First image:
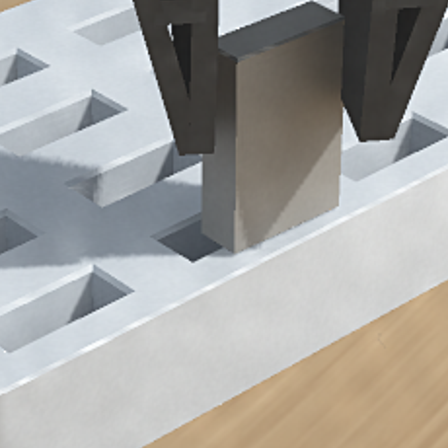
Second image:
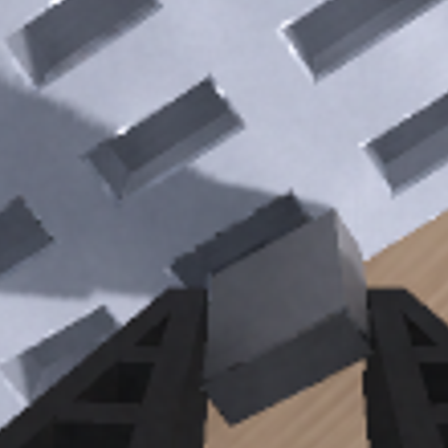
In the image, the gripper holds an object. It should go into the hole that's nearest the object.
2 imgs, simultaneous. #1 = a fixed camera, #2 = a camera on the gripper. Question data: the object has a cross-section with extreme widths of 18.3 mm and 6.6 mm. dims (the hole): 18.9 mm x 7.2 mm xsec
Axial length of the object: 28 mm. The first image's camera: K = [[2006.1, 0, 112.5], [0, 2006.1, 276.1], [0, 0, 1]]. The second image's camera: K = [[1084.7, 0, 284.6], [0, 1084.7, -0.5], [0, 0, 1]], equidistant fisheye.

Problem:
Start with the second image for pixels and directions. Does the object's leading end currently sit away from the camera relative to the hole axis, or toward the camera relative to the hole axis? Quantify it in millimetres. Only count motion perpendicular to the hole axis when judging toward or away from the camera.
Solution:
away, 1 mm
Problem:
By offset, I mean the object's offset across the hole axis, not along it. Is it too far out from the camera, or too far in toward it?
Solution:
Too far out from the camera, 1 mm.
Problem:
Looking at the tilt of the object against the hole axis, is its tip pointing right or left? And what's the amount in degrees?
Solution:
0 deg
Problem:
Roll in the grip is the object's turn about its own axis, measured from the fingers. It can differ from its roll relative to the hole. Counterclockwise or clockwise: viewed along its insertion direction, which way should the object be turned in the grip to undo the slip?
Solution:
It should be turned clockwise in the grip.
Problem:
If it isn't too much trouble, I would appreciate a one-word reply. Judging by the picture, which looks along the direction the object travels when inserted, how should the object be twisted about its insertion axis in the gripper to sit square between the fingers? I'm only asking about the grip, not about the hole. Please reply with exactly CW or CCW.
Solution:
CW
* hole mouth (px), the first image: (228, 221)
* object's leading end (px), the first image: (270, 221)
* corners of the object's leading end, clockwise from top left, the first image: (201, 235), (305, 188), (338, 208), (234, 256)
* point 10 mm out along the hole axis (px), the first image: (228, 156)
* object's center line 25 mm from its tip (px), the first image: (275, 52)
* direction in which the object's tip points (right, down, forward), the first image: [0.02, 0.83, 0.56]
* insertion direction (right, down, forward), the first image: [0.02, 0.83, 0.56]
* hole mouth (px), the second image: (243, 253)
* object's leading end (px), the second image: (286, 261)
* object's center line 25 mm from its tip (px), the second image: (286, 355)
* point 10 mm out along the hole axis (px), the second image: (240, 286)
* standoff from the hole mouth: 0 mm
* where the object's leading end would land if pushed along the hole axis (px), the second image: (286, 260)
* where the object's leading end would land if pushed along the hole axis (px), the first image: (270, 222)
